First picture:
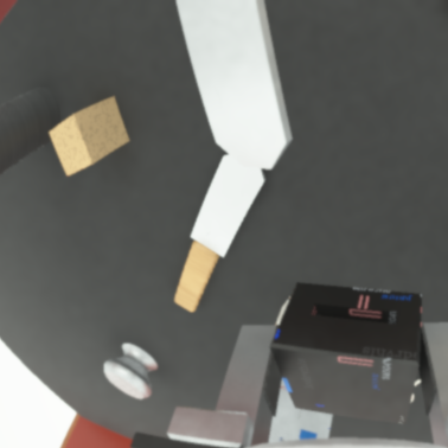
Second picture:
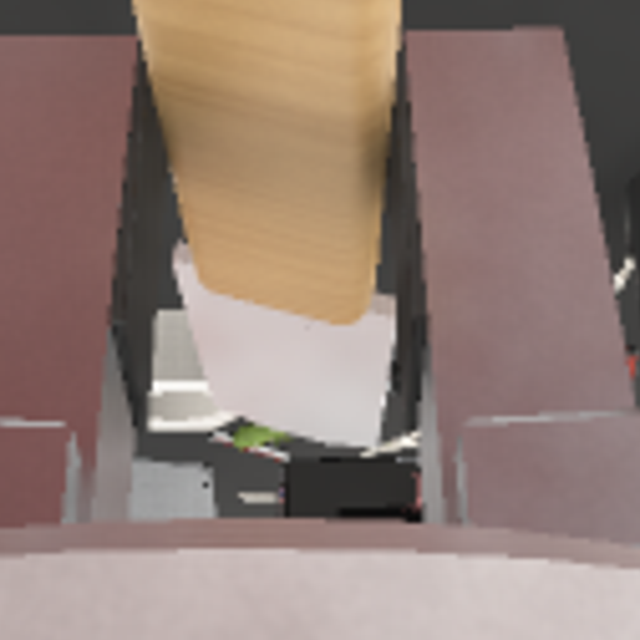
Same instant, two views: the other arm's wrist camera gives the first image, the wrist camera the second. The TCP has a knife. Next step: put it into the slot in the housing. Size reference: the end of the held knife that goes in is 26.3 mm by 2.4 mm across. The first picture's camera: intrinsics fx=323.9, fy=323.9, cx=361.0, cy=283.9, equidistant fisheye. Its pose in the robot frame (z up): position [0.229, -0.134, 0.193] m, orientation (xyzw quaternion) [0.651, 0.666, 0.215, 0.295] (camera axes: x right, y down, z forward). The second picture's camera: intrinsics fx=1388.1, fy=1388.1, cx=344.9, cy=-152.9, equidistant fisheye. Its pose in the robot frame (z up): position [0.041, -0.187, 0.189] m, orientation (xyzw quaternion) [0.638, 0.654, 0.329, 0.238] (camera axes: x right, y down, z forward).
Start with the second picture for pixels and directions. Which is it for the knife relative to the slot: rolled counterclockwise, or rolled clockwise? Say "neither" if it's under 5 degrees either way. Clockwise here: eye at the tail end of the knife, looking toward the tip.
clockwise
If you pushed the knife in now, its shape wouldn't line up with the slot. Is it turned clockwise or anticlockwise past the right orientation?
It's turned clockwise past it.
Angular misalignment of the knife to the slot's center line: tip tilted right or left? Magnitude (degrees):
2 degrees right
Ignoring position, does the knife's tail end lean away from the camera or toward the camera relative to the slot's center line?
toward
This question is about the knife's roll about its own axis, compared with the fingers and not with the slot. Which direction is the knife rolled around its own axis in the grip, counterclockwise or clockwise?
clockwise
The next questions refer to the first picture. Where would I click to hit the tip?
[258, 166]
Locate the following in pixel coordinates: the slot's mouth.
[354, 313]
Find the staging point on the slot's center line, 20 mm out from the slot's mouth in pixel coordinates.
[351, 268]
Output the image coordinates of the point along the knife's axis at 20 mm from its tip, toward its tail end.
[238, 97]
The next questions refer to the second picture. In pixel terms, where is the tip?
[297, 432]
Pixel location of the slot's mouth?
[414, 518]
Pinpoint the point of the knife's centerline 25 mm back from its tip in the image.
[294, 392]
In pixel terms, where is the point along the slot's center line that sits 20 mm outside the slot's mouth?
[427, 491]
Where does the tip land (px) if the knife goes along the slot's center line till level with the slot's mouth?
[286, 511]
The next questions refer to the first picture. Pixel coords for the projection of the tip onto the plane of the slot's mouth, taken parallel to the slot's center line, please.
[287, 301]
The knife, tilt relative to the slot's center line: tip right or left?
right
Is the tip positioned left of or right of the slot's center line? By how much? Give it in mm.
22.3 mm left
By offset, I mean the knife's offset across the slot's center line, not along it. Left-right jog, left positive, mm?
-22.3 mm
